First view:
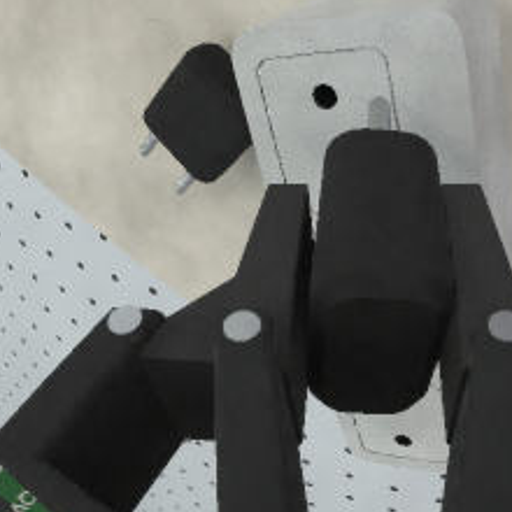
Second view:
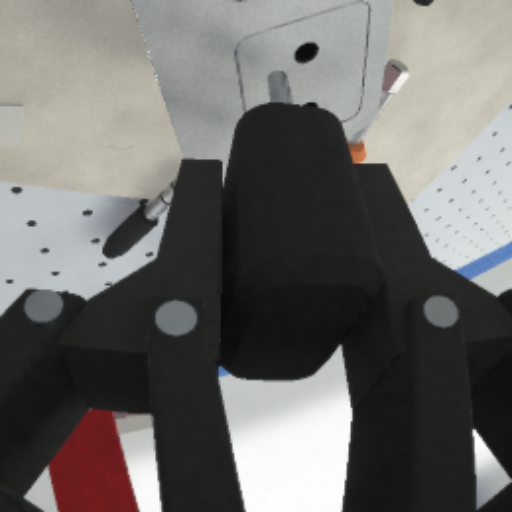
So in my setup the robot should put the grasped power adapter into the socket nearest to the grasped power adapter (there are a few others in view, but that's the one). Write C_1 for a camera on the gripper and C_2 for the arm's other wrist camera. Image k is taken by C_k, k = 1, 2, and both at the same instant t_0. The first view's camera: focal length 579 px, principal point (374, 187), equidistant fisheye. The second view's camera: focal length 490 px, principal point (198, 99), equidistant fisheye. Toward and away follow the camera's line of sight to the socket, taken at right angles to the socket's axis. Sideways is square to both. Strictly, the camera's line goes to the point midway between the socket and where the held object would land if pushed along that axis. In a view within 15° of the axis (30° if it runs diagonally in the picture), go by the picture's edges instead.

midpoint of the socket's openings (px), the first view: (333, 137)
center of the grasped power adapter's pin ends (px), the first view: (374, 144)
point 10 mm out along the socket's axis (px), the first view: (315, 156)
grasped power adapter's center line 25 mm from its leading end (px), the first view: (374, 228)
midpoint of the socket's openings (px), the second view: (307, 83)
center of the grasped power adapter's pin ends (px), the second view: (268, 115)
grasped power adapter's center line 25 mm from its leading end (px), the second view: (278, 199)
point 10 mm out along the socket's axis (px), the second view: (326, 114)
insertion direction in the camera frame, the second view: [-0.28, -0.68, 0.68]
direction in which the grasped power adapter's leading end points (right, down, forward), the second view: [0.04, -0.57, 0.82]
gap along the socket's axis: 4.8 mm
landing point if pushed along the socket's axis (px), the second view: (260, 100)
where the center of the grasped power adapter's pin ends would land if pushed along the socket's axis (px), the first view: (381, 135)
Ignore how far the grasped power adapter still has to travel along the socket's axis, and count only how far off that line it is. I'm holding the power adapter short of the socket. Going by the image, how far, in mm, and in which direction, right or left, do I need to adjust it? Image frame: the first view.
7.5 mm, left
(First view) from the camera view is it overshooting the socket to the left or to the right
to the right
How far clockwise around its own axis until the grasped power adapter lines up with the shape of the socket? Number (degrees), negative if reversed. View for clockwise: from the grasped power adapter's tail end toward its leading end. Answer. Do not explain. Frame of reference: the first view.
-18
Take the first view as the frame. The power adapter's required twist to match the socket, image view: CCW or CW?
CCW
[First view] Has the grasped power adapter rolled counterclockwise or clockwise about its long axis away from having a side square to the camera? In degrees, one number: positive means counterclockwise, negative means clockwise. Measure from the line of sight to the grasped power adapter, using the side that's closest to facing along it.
-6
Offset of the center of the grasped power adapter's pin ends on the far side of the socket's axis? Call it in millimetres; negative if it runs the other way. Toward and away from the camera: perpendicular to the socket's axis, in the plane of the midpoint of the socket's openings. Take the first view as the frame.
-8.6
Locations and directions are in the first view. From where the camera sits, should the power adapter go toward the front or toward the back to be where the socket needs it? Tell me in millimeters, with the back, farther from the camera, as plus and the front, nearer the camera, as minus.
+8.6 mm
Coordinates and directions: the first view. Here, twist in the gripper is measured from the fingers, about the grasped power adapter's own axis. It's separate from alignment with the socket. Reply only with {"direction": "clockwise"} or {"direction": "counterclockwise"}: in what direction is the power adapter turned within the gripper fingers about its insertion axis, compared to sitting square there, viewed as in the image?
{"direction": "clockwise"}
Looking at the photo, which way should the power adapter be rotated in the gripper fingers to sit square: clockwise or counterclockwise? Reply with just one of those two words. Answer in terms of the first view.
counterclockwise
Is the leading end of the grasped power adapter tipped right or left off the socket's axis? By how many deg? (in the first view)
21° left
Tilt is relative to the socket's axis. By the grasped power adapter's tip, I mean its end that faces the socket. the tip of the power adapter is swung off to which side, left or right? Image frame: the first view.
left
